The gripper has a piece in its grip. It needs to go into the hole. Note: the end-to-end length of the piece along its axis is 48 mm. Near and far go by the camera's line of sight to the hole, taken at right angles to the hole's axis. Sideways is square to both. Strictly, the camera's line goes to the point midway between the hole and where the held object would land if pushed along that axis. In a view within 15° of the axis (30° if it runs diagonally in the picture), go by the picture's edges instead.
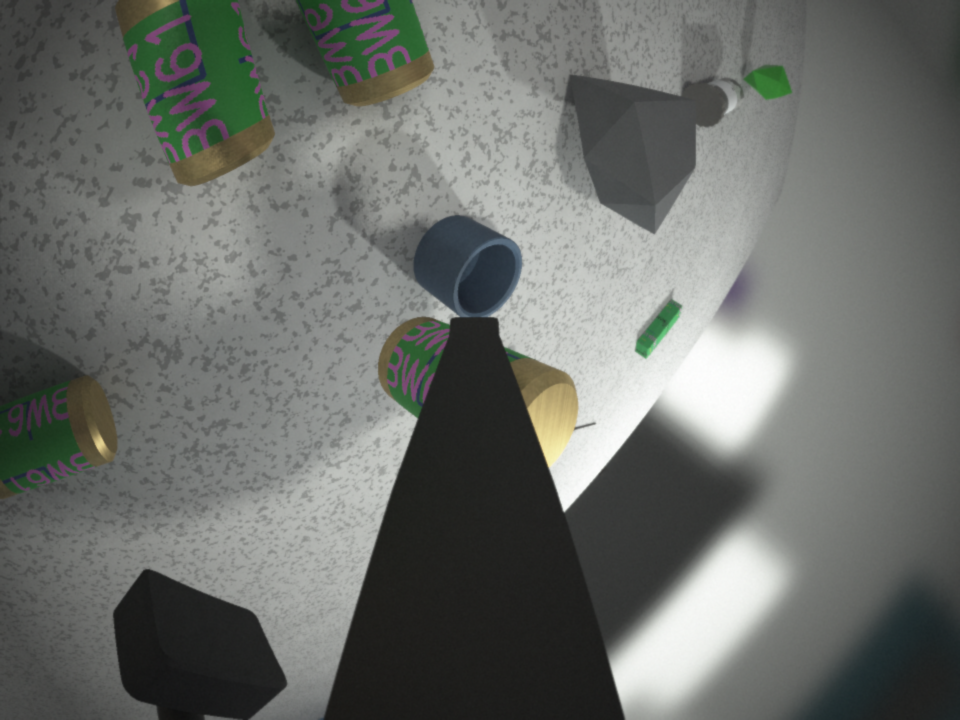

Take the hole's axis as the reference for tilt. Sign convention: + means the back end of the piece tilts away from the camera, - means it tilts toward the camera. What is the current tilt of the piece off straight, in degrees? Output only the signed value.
-11

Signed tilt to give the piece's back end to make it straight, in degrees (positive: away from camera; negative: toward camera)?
+11°

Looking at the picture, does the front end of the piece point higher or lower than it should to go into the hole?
lower

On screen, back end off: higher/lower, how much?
Higher, 12°

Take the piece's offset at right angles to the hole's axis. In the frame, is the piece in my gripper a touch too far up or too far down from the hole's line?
down

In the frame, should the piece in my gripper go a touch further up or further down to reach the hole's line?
up

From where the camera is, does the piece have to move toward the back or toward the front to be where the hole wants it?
back
